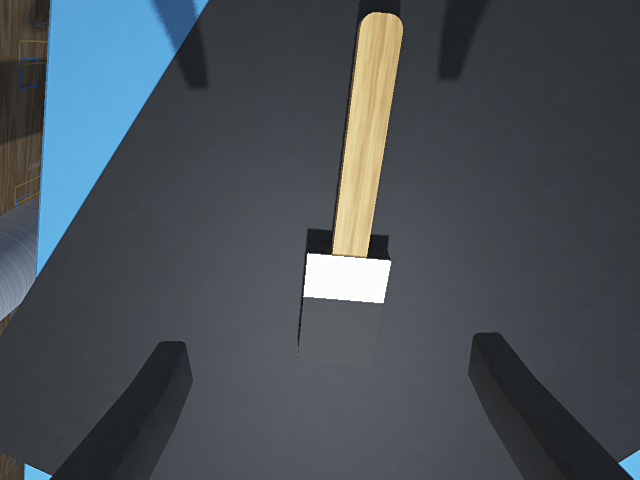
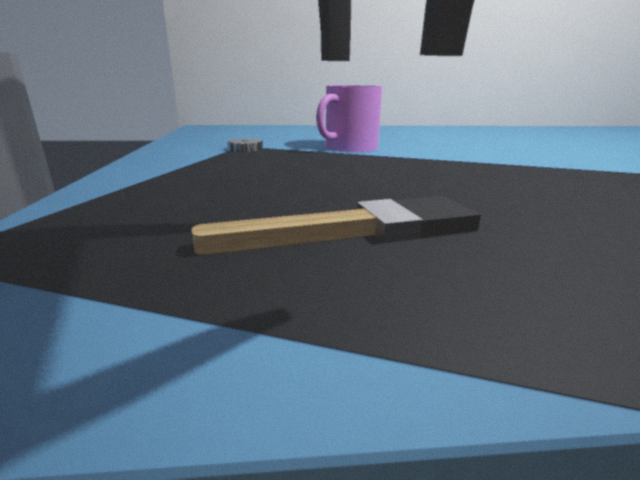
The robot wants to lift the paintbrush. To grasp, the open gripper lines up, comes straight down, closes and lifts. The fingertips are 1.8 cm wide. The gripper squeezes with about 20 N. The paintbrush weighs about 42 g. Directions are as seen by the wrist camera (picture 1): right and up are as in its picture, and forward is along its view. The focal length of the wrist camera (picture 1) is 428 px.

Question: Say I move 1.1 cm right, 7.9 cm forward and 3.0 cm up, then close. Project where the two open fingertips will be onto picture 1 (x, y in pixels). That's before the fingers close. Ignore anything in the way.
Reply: [258, 257] and [436, 252]

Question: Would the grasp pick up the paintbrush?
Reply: No.
